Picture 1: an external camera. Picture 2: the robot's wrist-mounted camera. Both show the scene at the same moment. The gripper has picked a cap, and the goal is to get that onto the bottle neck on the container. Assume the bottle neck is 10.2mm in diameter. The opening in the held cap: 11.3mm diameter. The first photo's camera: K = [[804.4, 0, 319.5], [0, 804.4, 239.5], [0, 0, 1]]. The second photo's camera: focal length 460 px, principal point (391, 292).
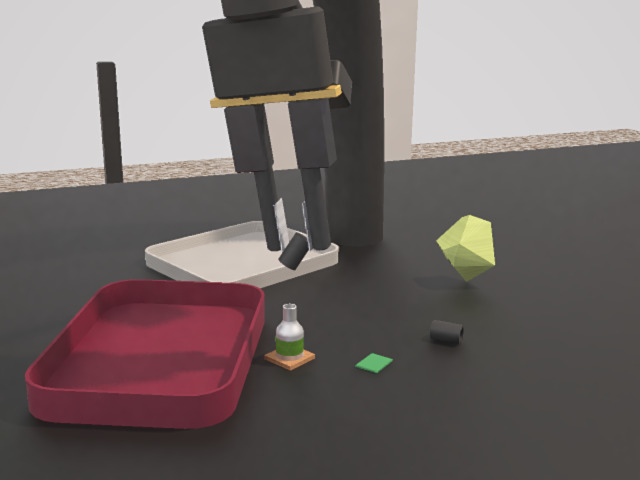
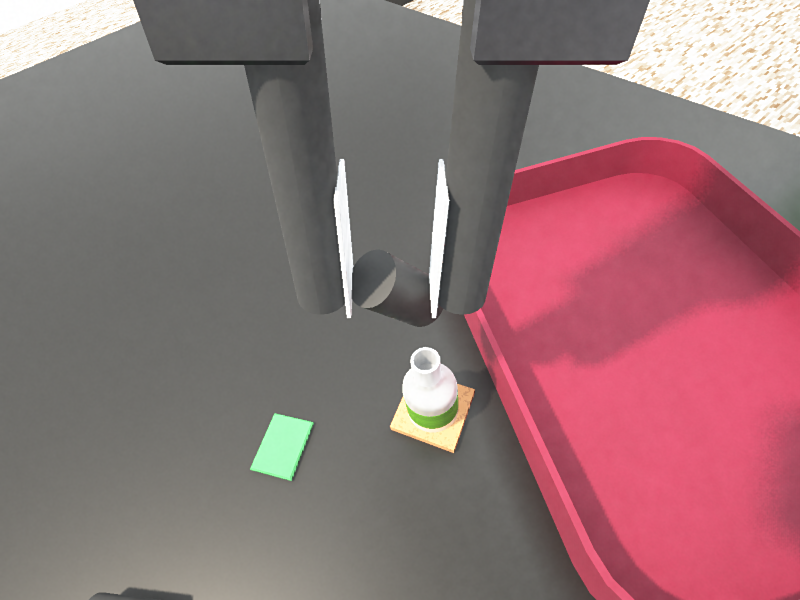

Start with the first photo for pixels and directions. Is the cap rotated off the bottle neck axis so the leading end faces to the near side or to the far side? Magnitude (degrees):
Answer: 6 degrees to the near side
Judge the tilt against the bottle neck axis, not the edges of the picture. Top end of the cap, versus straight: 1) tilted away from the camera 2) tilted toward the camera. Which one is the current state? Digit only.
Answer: 1
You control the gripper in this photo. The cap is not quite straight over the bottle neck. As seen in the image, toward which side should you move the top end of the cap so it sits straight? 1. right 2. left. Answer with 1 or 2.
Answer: 2
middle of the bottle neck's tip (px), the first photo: (289, 306)
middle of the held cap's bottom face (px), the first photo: (286, 264)
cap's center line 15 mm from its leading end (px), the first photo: (297, 248)
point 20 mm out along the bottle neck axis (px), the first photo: (289, 281)
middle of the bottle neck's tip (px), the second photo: (425, 359)
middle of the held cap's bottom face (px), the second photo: (423, 301)
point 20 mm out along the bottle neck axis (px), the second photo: (420, 328)
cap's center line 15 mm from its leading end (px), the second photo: (392, 287)
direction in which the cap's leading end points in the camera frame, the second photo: [0.59, 0.25, 0.76]
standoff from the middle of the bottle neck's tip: 33.0 mm
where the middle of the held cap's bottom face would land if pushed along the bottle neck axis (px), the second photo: (431, 357)
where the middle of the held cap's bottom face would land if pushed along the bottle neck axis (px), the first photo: (286, 306)
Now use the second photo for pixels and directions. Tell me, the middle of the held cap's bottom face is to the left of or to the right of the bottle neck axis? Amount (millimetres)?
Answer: 2.1 mm right
